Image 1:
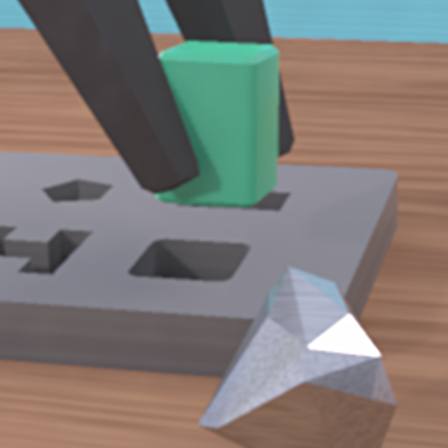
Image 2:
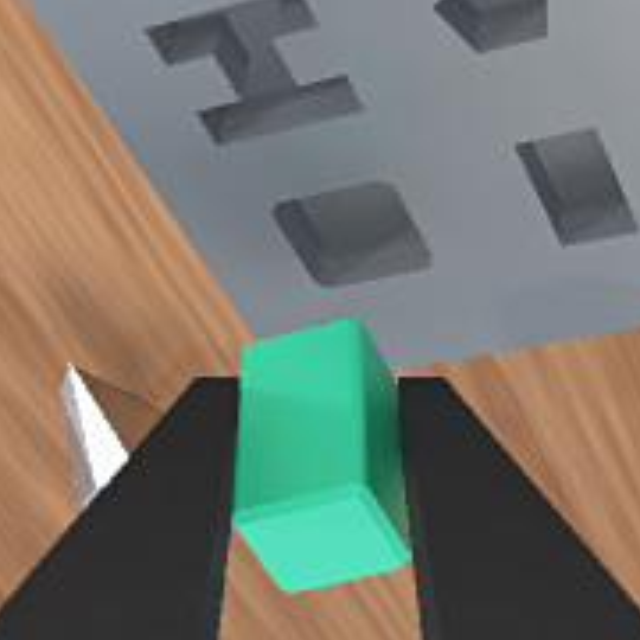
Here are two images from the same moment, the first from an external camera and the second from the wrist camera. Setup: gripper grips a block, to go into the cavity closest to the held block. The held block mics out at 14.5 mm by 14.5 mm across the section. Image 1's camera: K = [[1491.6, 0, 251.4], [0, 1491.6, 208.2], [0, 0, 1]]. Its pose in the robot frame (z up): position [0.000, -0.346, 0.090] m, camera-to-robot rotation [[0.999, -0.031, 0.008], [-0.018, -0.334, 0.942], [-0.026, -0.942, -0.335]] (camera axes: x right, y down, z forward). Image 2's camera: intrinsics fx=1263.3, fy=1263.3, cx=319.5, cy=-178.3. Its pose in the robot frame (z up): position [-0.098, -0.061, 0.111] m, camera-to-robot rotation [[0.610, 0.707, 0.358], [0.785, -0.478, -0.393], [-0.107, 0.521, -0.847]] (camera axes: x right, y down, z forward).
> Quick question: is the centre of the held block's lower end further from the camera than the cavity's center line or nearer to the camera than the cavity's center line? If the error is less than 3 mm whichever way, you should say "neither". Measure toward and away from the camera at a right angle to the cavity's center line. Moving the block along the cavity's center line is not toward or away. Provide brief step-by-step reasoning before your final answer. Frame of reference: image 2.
Image 2: leading end at [321, 364], cavity at [353, 236]
Image 1: leading end at [217, 196], cavity at [190, 259]
Let g be the gap along the axis, d the offset away from image 2's camera, and s the offset to the right in image 2
s ≈ -2.0 mm
In image 2 it looks 14.2 mm out along the axis: 0.76 g + 0.65 d + 0.01 s = 14.2
In image 1 it looks 8.8 mm out along the axis: 0.93 g - 0.25 d + 0.26 s = 8.8
Solving: g = 12.1 mm, d = 7.7 mm
=> further
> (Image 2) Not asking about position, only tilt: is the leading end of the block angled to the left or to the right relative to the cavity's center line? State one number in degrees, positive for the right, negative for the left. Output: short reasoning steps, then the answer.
Leading end at [321, 364]
20 mm back along its center line: [321, 537]
If it were straight, that would be at [300, 540]
The difference has a component of 20.9 px to the right
At about 9.99 px/mm, that's 20.9 / 9.99 = 2.1 mm
Its tail end leans asin(2.1 / 20) = 6° that way, so its leading end points to the left
=> -6
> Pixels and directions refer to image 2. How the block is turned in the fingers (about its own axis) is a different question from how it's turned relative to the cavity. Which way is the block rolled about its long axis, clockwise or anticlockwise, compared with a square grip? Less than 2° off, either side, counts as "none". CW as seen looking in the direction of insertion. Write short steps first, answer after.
Across its leading end, its midline runs from [269, 377] to [373, 350]
Square in the fingers, that would run from [265, 364] to [377, 364]
So it's rolled about 22° anticlockwise
=> anticlockwise
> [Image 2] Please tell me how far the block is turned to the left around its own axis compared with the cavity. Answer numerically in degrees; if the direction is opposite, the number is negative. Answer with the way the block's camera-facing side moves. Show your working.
Across its leading end, its midline runs from [269, 377] to [373, 350]
Matched to the cavity, that would run from [270, 378] to [373, 349]
So it's rolled about 2° to the right
=> -2
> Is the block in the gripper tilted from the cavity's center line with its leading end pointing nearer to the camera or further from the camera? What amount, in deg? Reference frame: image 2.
2° further
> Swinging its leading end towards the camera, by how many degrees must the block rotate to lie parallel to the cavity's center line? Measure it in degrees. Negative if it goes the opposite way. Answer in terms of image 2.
2
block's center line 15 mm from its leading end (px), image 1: [218, 91]
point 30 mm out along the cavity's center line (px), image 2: [327, 479]
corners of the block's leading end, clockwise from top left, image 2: [247, 343], [353, 315], [393, 384], [291, 410]
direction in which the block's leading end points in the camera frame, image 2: [0.00, -0.50, 0.87]
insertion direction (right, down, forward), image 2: [0.11, -0.52, 0.85]
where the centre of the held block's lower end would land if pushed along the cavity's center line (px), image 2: [332, 276]
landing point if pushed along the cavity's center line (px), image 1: [220, 275]
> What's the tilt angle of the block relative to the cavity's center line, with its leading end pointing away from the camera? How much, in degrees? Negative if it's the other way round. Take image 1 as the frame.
-6
